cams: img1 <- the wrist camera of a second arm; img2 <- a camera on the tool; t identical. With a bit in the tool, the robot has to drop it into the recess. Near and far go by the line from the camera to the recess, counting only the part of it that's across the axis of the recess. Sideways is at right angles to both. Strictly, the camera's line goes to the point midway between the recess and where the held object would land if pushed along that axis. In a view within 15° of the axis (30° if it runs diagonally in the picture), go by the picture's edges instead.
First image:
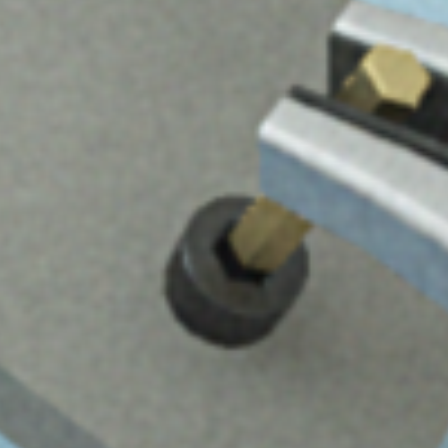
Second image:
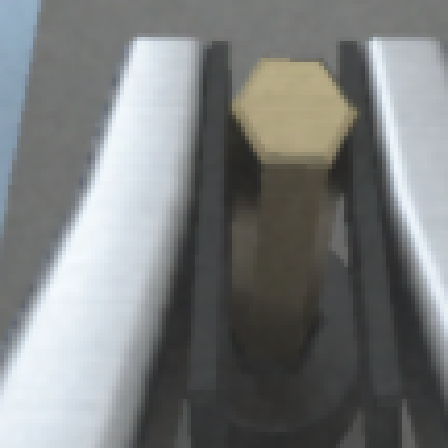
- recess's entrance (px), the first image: (247, 252)
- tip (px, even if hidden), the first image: (257, 245)
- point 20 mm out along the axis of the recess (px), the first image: (287, 187)
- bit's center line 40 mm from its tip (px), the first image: (373, 103)
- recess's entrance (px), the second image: (270, 319)
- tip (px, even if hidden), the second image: (269, 313)
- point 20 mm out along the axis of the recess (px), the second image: (265, 232)
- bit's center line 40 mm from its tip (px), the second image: (289, 149)
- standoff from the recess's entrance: 3.4 mm
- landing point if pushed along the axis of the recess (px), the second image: (270, 326)
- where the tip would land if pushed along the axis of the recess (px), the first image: (251, 255)

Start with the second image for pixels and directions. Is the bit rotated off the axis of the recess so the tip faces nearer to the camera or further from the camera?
further

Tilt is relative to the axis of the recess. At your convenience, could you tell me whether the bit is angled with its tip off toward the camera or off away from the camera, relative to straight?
Away

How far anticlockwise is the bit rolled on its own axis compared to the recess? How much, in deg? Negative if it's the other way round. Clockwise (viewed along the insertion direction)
0

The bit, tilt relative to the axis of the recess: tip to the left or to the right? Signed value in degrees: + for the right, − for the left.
-3

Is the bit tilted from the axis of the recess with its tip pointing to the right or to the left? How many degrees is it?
left, 3°

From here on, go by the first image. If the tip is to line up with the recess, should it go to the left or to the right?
left

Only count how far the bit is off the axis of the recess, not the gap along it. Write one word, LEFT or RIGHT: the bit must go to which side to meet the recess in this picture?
LEFT
